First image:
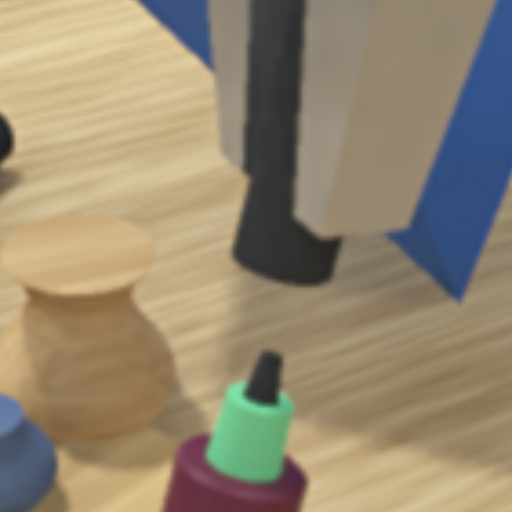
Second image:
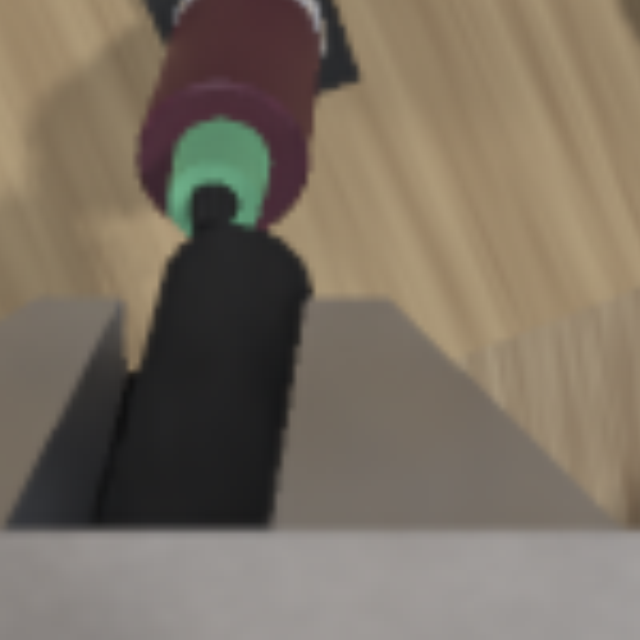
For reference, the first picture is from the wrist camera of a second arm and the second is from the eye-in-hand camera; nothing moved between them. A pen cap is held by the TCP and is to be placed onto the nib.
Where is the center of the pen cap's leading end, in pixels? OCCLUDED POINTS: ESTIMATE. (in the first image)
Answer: (280, 266)

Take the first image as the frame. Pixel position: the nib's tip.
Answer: (272, 355)

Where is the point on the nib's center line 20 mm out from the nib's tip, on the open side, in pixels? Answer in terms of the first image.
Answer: (312, 203)

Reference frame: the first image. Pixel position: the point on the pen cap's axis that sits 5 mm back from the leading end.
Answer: (290, 228)

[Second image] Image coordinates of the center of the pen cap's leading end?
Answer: (236, 291)

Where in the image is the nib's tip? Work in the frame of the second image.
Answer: (207, 233)

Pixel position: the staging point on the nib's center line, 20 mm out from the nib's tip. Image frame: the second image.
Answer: (183, 349)

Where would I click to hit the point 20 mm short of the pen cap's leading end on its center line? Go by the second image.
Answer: (215, 423)

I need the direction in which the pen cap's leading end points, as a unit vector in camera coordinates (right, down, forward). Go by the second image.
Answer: [0.00, -0.40, 0.92]

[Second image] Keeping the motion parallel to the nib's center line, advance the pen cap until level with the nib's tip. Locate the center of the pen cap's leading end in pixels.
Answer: (245, 234)

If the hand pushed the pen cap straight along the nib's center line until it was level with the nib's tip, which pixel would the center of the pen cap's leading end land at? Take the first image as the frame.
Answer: (260, 343)

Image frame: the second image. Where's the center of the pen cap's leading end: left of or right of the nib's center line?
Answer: Right

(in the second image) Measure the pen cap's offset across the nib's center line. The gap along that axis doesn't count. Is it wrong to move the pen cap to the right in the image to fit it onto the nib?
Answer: Yes

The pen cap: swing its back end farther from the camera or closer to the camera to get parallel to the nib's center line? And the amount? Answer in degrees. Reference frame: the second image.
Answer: 0°

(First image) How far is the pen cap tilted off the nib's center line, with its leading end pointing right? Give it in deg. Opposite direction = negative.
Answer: 0
